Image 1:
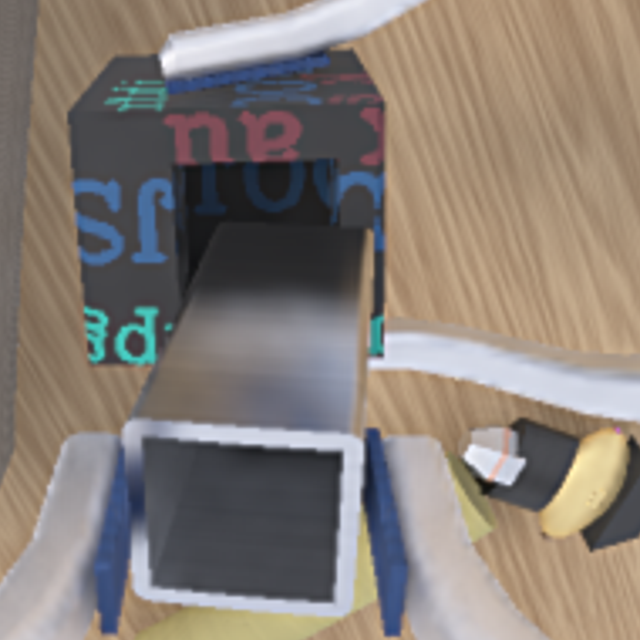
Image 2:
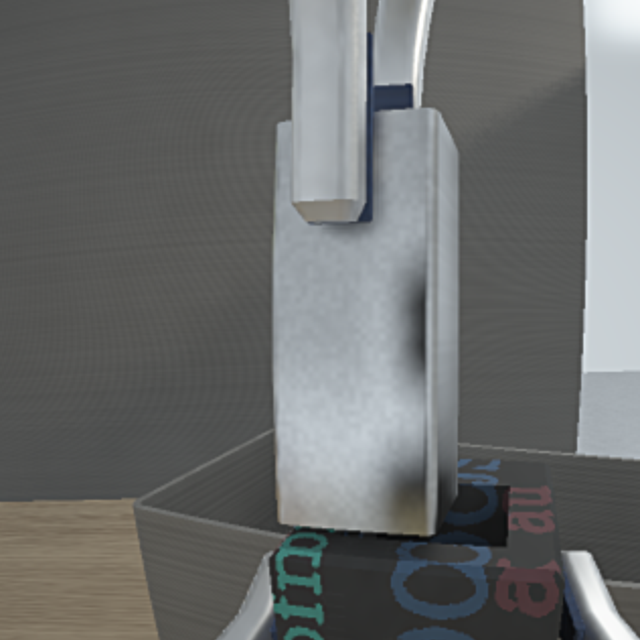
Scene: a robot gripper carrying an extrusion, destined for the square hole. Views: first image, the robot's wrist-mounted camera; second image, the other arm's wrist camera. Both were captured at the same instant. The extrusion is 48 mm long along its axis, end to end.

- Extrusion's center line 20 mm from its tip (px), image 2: [372, 355]
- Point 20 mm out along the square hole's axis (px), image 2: [434, 365]

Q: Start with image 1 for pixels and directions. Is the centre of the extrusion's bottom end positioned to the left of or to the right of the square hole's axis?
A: Right
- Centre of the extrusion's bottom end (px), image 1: [293, 297]

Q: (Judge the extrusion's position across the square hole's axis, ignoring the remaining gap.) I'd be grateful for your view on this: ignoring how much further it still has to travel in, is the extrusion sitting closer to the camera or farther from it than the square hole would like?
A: farther
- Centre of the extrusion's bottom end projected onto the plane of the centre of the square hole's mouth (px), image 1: [293, 292]

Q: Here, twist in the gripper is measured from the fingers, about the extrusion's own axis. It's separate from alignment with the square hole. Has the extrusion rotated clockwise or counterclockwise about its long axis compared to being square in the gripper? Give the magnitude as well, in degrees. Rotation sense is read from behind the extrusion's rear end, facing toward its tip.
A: 0°
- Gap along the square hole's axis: 2 mm

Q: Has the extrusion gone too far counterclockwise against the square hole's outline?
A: No

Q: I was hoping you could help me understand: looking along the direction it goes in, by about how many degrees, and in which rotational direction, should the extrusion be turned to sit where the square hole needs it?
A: 2° counterclockwise
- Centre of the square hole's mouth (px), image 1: [257, 240]
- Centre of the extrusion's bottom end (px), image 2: [373, 507]
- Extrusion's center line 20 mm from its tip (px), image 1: [277, 371]

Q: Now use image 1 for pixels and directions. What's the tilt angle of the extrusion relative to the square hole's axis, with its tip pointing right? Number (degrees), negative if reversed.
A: +7
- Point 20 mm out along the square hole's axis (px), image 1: [257, 301]
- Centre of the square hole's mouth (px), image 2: [433, 509]

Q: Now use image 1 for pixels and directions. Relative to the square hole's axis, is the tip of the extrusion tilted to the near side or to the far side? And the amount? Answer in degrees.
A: 1° to the near side
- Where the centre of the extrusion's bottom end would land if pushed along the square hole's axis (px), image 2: [374, 518]
